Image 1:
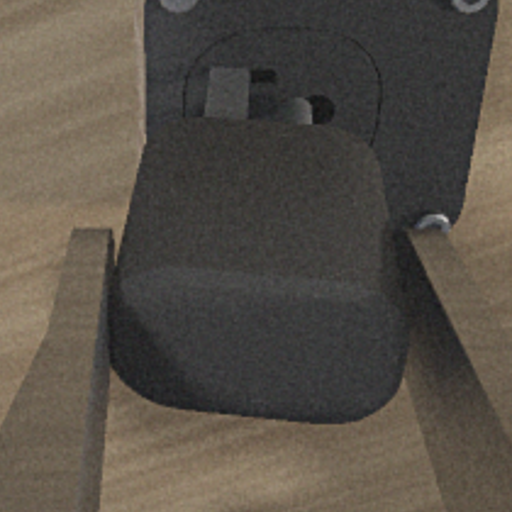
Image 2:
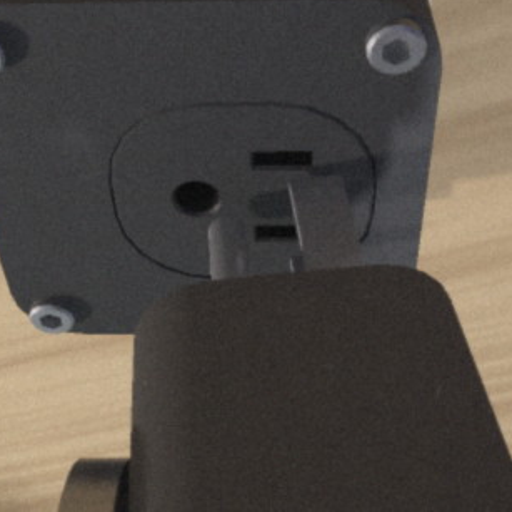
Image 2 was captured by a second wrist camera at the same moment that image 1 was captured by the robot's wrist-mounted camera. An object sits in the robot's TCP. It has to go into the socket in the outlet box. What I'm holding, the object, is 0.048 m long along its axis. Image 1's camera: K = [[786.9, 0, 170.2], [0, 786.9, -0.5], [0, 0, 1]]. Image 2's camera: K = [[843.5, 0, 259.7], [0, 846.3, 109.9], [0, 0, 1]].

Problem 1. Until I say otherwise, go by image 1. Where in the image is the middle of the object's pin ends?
[260, 105]
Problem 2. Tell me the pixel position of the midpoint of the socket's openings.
[281, 111]
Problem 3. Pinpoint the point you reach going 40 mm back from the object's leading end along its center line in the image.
[254, 297]
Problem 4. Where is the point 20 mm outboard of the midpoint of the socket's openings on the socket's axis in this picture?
[299, 183]
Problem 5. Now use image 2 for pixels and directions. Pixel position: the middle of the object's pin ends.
[273, 222]
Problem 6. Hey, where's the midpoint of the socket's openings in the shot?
[243, 198]
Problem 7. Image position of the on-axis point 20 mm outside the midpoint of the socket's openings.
[236, 330]
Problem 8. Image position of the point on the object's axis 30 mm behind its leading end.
[308, 431]
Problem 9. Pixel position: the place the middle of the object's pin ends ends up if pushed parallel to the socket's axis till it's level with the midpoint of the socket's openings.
[273, 211]
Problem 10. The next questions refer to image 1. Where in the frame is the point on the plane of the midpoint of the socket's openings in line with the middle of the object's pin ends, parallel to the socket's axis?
[259, 99]
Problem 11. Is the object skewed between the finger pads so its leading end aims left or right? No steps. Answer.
Right
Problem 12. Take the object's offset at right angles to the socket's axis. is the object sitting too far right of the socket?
no
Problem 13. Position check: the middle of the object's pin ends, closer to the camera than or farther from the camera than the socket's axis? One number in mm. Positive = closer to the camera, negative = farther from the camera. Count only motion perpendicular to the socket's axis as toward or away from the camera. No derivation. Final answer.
+3.2
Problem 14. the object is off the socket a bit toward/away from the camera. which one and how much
toward, 3.2 mm
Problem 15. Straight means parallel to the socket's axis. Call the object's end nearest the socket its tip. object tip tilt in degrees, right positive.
8
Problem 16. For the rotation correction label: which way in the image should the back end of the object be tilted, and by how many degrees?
Right, 8°
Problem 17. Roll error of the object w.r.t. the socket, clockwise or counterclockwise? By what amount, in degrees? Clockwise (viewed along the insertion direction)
0°
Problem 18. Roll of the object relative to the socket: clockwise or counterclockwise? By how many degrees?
0°
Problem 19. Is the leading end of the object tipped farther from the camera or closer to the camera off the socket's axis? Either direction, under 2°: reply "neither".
Closer
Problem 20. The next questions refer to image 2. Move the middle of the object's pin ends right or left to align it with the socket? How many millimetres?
Left, 4.0 mm
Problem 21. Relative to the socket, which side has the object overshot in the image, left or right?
Right
